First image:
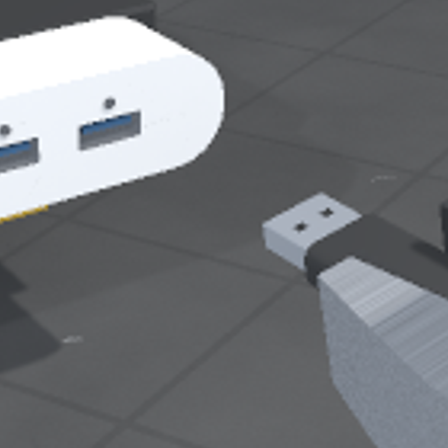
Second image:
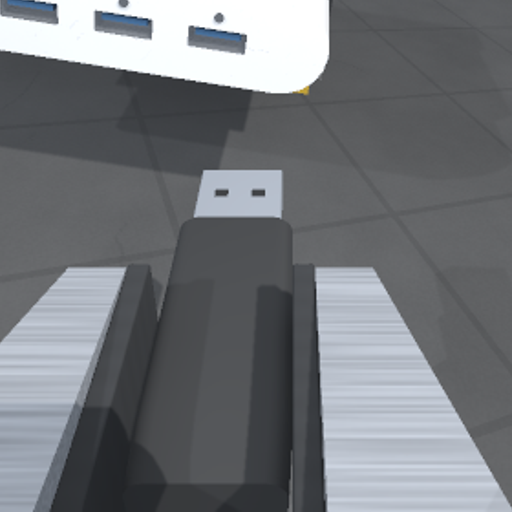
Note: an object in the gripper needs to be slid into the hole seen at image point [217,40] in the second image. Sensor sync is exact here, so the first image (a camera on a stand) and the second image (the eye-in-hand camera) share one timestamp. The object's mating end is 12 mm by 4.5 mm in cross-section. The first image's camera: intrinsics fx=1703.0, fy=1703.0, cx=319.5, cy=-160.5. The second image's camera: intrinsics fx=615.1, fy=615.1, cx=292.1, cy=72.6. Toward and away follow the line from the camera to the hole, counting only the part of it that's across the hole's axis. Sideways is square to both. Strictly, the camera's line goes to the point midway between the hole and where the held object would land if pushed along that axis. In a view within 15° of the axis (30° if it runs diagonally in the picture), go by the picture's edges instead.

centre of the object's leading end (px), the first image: [293, 219]
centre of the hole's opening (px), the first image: [110, 130]
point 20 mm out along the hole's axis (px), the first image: [168, 170]
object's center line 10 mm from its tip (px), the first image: [332, 242]
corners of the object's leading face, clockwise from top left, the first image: [261, 223], [320, 191], [324, 215], [265, 247]
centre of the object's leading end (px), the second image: [243, 180]
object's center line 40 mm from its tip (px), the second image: [213, 439]
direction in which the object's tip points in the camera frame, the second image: [0.00, -0.47, 0.88]
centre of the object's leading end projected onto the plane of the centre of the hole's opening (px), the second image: [266, 65]
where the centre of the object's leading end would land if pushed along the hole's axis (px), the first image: [165, 137]
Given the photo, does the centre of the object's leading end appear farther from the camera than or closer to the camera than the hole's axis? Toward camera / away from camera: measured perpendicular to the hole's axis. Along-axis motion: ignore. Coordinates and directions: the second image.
farther
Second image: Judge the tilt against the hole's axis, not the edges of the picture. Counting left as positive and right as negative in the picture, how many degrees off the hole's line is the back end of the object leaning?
-3°
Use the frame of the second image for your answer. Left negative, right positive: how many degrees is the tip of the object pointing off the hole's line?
-3°
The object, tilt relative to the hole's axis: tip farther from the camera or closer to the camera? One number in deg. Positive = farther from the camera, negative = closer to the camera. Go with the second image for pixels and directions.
0
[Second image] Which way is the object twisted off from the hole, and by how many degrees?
Counterclockwise, 9°
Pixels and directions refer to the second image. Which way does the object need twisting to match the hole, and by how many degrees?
Clockwise, 9°
